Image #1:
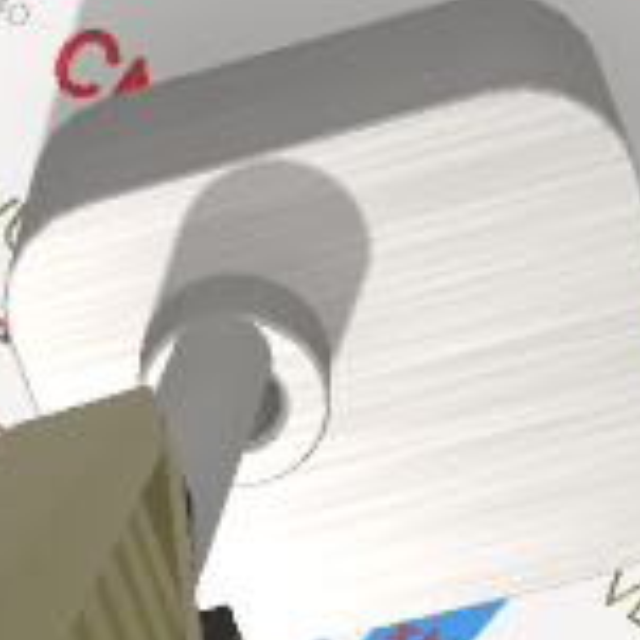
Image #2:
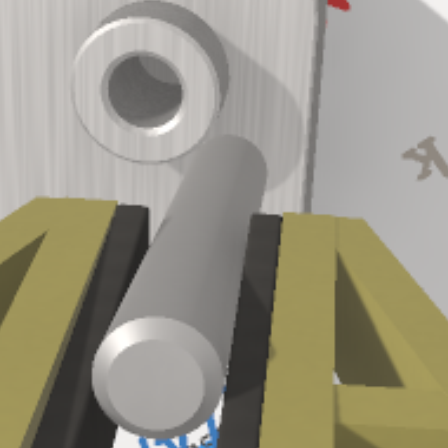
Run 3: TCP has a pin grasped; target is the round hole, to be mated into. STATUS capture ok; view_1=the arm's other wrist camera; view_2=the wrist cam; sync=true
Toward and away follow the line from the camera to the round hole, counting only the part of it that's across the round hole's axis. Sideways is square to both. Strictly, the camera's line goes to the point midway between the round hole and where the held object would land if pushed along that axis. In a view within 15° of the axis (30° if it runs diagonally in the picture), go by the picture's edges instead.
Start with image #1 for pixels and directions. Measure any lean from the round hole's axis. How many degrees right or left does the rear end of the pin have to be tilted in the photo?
8° right.
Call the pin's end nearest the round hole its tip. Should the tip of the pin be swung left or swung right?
It should be swung left.
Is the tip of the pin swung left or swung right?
It's swung right.
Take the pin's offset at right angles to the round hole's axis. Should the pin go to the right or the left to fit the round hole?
It should go to the right.
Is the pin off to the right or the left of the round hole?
It's off to the left.
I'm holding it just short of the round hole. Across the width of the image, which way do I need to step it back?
To the right.
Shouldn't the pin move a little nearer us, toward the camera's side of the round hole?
No
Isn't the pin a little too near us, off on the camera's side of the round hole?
Yes
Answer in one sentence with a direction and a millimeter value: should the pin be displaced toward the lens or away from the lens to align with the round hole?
It should be displaced 9.1 mm away from the lens.
